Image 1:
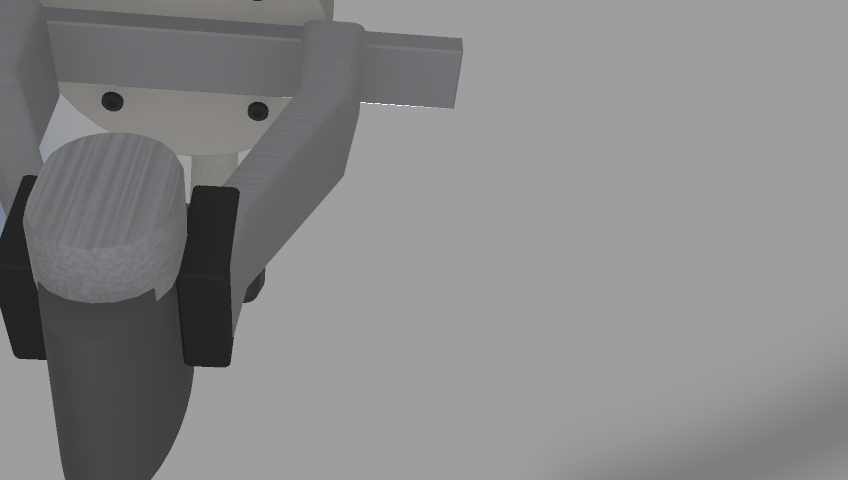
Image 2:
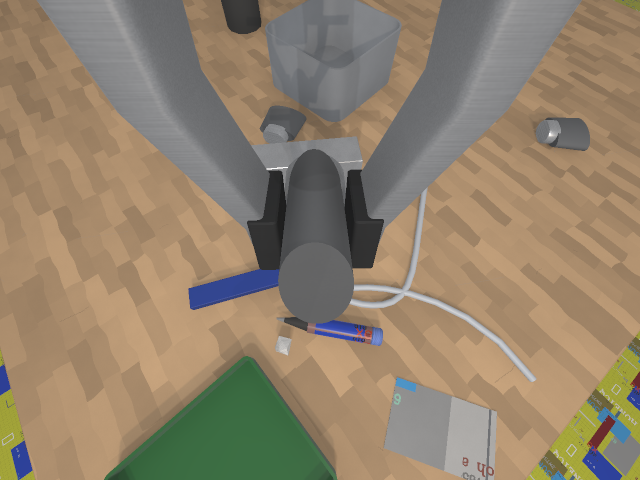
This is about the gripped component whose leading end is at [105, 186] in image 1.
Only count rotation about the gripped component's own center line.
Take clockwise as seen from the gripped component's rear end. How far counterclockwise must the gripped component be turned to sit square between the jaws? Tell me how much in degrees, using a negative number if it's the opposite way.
-1

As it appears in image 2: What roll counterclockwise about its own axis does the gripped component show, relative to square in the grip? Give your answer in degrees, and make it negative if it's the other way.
+1

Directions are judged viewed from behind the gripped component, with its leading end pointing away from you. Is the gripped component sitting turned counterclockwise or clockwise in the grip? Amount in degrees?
Counterclockwise, 1 deg

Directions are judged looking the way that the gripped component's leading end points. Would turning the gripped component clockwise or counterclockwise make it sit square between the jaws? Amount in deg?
Clockwise, 1 deg

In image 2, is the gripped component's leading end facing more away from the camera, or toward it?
Away
